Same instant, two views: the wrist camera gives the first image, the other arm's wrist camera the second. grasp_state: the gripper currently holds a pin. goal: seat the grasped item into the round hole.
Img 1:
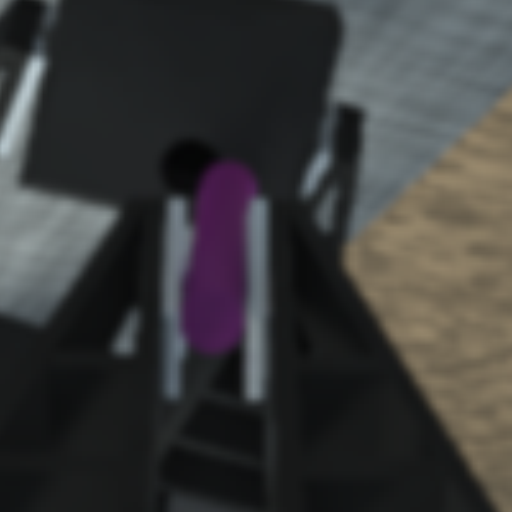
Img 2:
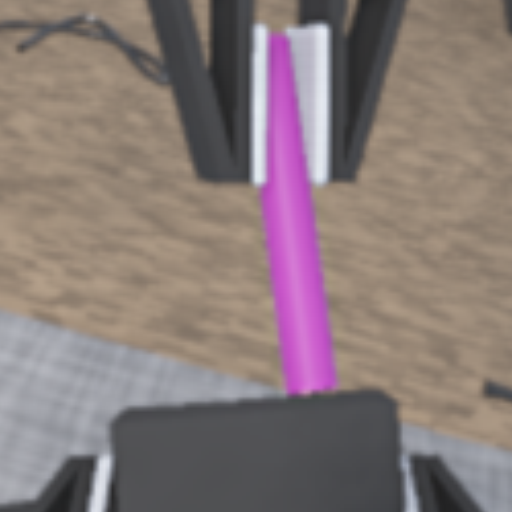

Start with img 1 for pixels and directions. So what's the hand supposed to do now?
Swing the pin's tail end 2° to the right, pivoting on its tip. Shift the pin 4.3 mm to the left and 2.0 mm nearer to the camera. Then guide it straight in.
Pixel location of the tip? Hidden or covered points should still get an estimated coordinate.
[228, 188]
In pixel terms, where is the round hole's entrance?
[190, 168]
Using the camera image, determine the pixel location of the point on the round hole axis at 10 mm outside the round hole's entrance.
[188, 195]
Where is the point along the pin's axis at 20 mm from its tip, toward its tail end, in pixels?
[221, 243]
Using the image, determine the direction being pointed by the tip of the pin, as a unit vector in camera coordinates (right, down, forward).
[0.02, -0.11, 0.99]
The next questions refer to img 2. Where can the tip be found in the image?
[312, 391]
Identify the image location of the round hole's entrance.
[270, 397]
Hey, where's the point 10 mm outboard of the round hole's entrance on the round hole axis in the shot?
[263, 311]
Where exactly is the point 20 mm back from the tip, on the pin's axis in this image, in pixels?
[289, 220]
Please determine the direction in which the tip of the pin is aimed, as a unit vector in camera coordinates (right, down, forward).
[0.12, 0.98, -0.16]
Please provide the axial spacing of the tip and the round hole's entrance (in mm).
0.3
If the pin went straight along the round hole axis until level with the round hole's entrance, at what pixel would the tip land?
[312, 393]
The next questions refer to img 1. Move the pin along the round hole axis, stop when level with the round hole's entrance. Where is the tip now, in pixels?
[228, 187]
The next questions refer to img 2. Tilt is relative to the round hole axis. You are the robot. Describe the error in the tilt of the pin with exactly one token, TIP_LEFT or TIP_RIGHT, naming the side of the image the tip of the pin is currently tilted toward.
TIP_RIGHT
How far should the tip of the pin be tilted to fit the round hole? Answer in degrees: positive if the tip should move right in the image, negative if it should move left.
-3°
